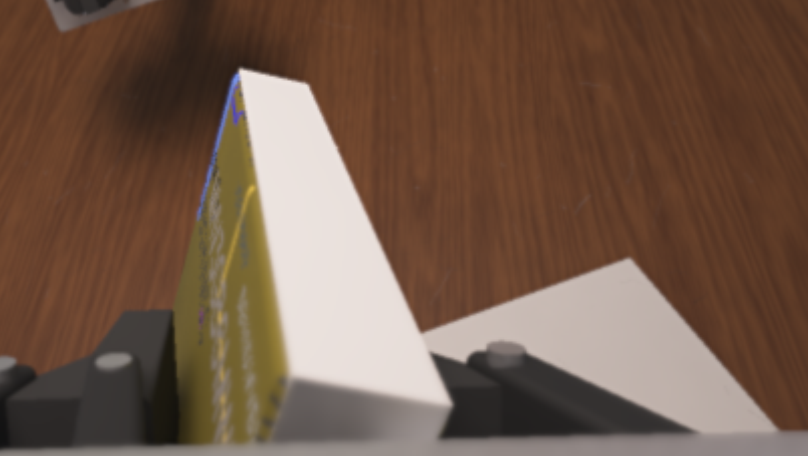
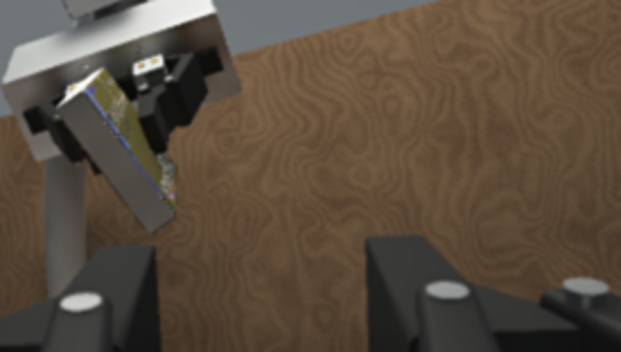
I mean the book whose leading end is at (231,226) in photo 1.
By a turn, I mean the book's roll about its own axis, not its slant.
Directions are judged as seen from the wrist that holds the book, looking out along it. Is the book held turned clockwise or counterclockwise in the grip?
Clockwise
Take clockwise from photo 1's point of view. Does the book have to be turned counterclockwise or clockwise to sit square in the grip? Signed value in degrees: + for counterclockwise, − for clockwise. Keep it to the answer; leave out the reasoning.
17
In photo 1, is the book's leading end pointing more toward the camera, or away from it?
Away
